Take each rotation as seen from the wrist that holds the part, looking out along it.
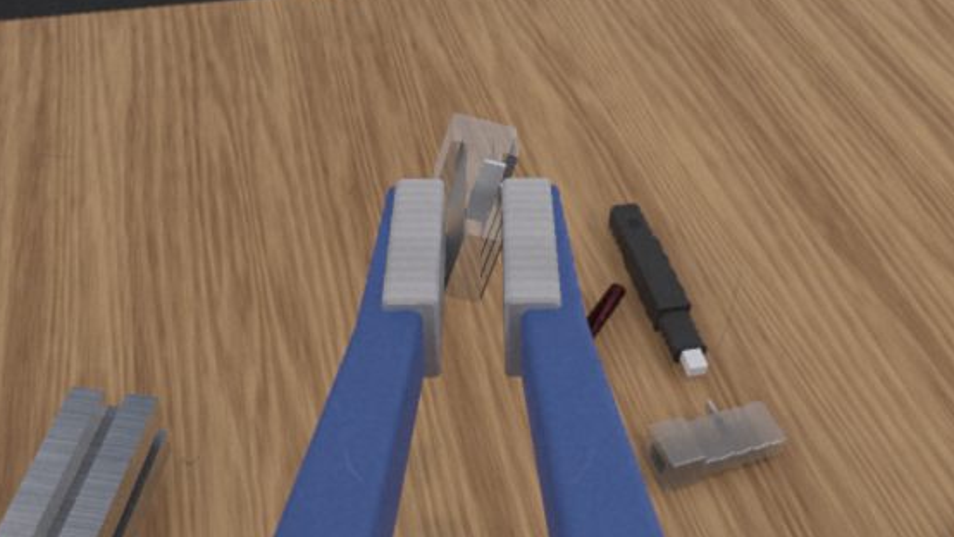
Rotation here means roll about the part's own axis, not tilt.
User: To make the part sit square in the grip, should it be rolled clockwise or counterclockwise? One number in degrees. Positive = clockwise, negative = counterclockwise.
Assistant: -17
